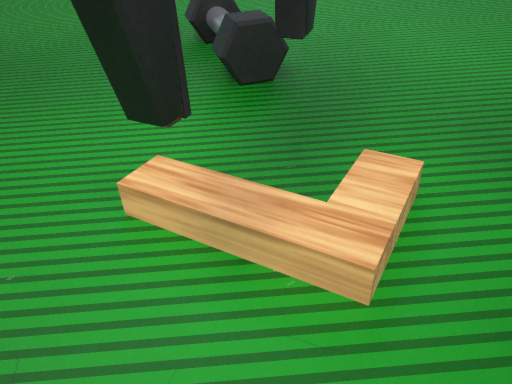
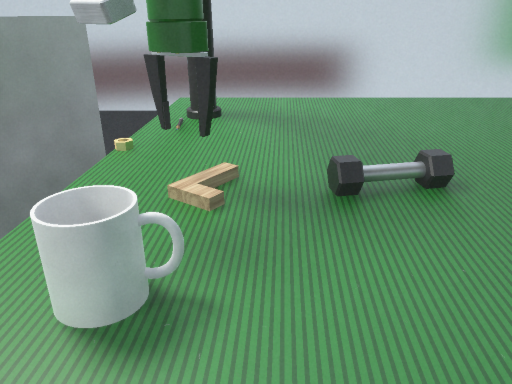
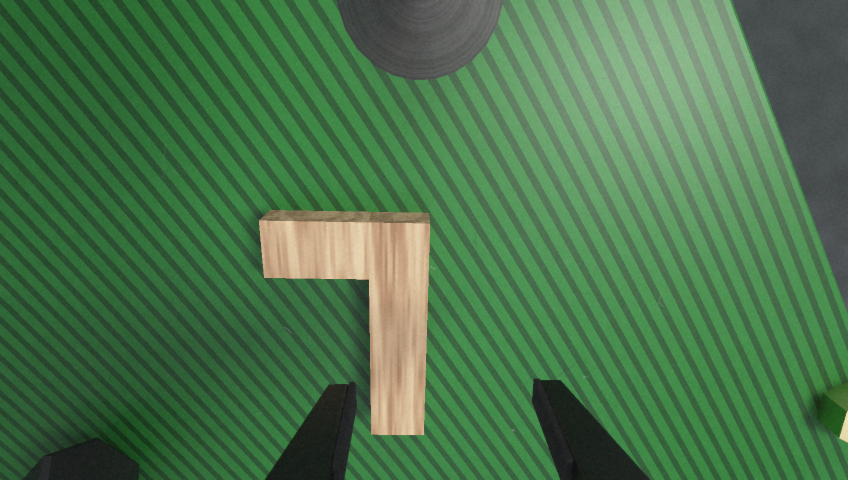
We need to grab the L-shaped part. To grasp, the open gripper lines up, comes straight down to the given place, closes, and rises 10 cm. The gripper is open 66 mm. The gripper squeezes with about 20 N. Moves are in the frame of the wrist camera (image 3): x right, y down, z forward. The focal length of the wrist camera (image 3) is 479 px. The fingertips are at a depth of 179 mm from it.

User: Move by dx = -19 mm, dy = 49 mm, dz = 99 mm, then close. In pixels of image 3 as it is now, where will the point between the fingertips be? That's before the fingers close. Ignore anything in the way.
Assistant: [405, 422]

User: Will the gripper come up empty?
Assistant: No.

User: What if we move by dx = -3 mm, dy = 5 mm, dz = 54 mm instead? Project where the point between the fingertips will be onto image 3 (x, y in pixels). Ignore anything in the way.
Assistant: [432, 366]

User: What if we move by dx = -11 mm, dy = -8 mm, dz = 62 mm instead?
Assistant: [417, 335]

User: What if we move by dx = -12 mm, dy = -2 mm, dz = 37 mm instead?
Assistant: [413, 360]
